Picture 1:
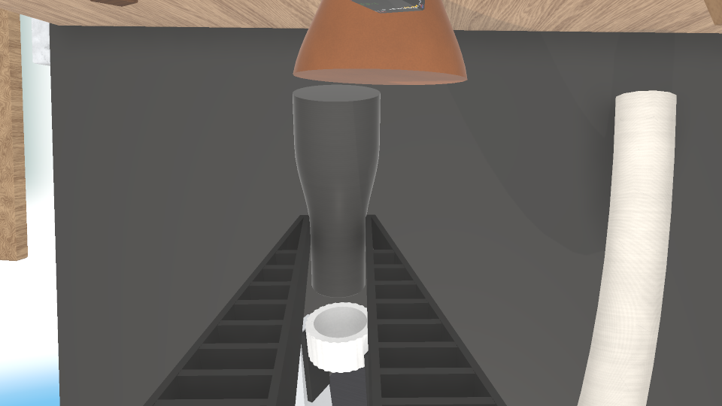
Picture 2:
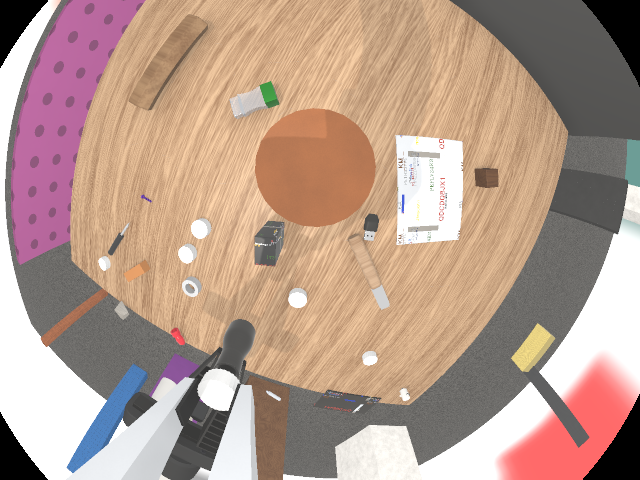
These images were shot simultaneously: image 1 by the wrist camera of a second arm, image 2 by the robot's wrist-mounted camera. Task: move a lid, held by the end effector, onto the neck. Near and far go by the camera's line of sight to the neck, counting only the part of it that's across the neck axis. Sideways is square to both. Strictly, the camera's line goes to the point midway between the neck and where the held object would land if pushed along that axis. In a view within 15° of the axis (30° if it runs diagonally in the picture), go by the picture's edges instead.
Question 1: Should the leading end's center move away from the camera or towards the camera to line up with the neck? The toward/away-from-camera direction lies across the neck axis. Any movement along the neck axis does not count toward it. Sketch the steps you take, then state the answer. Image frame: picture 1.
Picture 1: leading end at (340, 321), neck at (338, 284)
Picture 2: leading end at (222, 384), neck at (226, 372)
Let g be the gap along the axis, d the offset away from picture 1's camera, and s the offset to the right in picture 1
s ≈ 0.5 mm
In picture 1 it looks 12.4 mm out along the axis: 0.88 g - 0.48 d = 12.4
In picture 2 it looks 8.1 mm out along the axis: 0.66 g - 0.74 d - 0.12 s = 8.1
Solving: g = 15.7 mm, d = 3.0 mm
Answer: towards
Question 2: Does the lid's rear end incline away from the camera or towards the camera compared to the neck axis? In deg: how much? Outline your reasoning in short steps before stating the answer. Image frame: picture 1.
Leading end at (340, 321)
10 mm back along its center line: (342, 345)
If it were straight, that would be at (340, 346)
The difference has a component of 0.7 px away from the camera
At about 1.66 px/mm, that's 0.7 / 1.66 = 0.4 mm
Its rear end leans asin(0.4 / 10) = 2° that way, so its leading end points towards the camera
Answer: away, 2°
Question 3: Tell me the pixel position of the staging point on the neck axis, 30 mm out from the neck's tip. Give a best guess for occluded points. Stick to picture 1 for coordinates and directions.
(339, 361)
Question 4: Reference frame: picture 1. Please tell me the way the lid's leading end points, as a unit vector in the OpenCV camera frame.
[-0.05, -0.91, -0.40]
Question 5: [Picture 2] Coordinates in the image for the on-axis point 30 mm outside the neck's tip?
(216, 402)
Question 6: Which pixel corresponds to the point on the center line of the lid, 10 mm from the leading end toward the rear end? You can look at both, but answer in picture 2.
(218, 394)
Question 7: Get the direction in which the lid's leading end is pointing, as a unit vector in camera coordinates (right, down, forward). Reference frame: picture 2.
[-0.10, 0.00, 0.99]
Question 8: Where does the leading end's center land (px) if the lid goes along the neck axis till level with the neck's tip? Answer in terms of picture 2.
(227, 369)
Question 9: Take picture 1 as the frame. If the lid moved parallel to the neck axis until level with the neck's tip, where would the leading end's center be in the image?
(339, 280)
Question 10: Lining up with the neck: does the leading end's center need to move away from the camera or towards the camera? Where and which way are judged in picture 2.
away
